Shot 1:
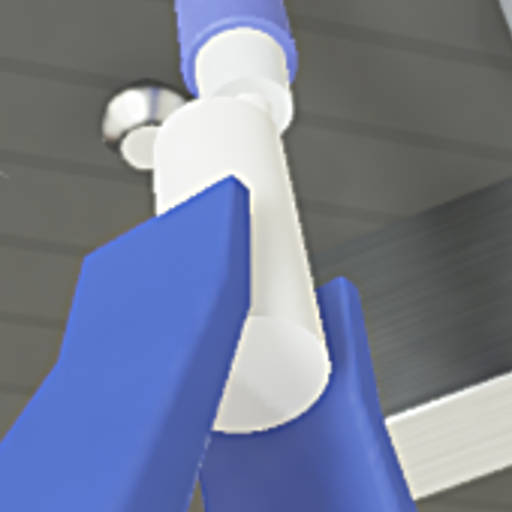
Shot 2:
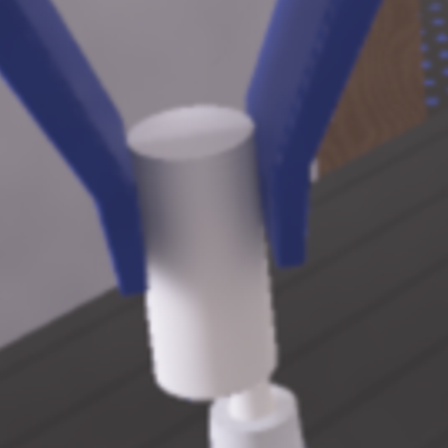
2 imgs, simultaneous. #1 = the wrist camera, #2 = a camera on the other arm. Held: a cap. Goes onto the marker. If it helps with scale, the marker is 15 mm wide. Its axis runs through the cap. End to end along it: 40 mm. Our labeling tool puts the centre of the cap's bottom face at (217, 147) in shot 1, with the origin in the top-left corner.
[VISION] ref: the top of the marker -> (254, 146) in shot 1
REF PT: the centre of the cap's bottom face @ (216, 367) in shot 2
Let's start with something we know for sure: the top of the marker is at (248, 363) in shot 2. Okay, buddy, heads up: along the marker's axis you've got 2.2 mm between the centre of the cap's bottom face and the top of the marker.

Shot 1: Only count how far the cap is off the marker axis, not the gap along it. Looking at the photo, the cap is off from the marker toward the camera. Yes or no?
Yes
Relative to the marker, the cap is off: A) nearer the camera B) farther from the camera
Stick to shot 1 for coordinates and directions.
A
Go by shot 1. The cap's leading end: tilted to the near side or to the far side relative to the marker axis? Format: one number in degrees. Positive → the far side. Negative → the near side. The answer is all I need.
0
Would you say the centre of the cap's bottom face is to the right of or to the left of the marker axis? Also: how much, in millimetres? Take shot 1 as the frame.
5.4 mm left
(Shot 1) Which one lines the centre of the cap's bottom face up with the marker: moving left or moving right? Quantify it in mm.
5.4 mm right
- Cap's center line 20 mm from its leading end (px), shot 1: (230, 248)
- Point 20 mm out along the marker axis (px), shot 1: (272, 244)
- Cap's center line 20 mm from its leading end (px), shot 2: (203, 251)
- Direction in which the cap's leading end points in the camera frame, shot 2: [0.04, 0.93, 0.35]
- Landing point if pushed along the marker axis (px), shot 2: (218, 380)
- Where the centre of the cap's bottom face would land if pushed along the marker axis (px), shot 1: (216, 137)
